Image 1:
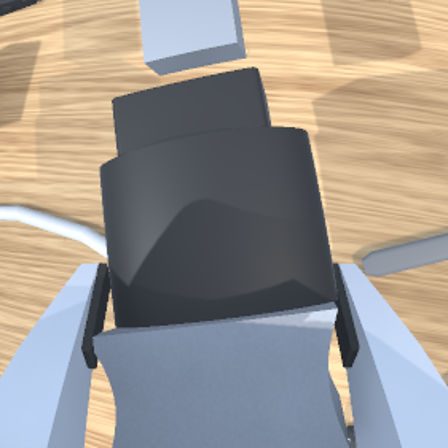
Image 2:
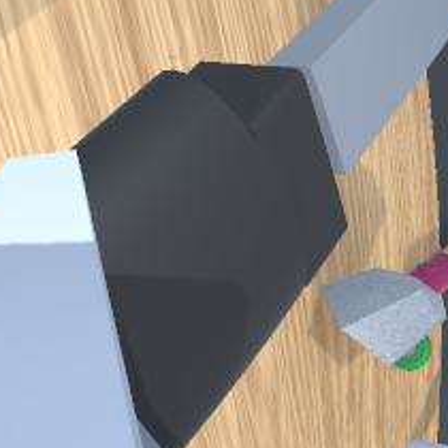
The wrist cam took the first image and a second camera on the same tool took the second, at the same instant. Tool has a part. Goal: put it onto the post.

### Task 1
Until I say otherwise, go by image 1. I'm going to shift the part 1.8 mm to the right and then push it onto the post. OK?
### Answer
No. Swing the part's back end 2.6 deg away from the viewer, pivoting on its leading end. Twist it 4.1 deg anticlockwise, as seen from its back end. Then make that move, and slide it straight on.

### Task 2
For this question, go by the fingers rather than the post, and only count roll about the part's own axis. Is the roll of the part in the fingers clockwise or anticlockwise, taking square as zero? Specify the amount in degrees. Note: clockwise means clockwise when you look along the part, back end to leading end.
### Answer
anticlockwise, 12.4 deg
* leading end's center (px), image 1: (192, 96)
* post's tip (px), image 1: (195, 59)
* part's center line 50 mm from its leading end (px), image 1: (222, 306)
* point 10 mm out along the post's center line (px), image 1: (200, 97)
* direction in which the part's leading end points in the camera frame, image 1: [-0.14, -0.99, -0.02]
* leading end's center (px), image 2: (276, 147)
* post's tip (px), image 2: (306, 121)
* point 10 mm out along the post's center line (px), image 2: (274, 155)
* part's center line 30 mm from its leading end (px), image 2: (164, 276)
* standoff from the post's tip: 9.7 mm
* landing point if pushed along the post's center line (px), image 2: (307, 114)
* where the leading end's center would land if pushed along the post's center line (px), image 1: (188, 59)
